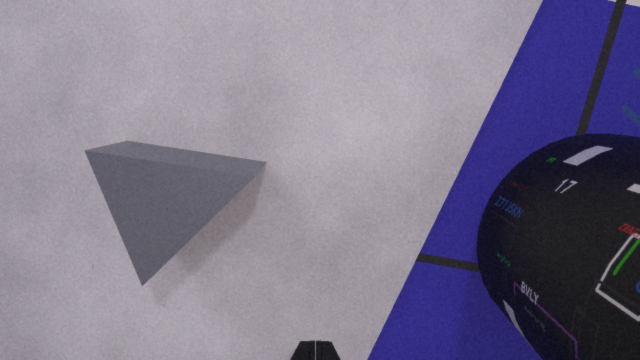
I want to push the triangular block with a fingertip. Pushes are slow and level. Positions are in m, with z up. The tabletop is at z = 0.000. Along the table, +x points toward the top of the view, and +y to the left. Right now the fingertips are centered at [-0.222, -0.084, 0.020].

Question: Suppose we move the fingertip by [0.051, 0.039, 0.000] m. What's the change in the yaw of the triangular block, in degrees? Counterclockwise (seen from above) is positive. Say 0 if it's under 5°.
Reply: 23
